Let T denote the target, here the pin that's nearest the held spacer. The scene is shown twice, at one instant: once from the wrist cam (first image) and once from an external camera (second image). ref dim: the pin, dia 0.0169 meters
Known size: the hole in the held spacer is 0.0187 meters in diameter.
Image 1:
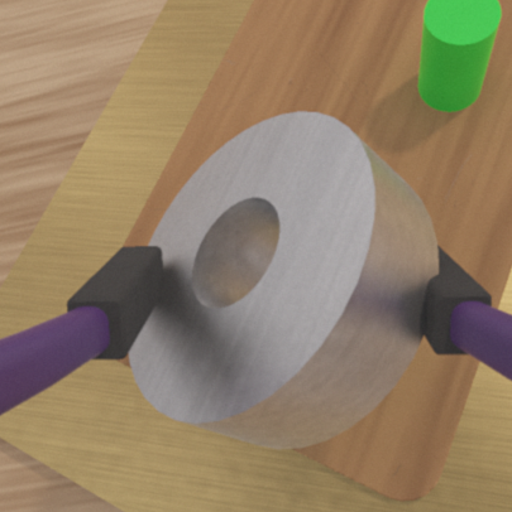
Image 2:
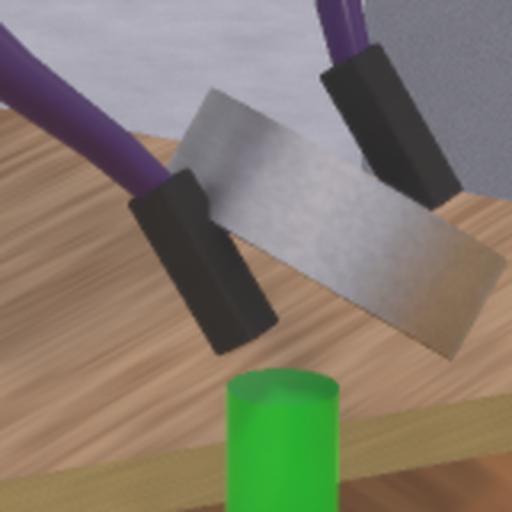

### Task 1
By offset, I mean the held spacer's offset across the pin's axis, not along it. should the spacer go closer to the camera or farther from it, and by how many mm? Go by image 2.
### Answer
closer to the camera, 3.8 mm
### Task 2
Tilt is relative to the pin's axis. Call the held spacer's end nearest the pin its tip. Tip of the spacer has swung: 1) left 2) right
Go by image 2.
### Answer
1
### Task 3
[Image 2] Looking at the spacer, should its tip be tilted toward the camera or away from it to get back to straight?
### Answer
away
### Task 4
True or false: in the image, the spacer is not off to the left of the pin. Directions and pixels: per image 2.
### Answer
True
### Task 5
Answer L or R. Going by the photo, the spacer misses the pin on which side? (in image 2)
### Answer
R
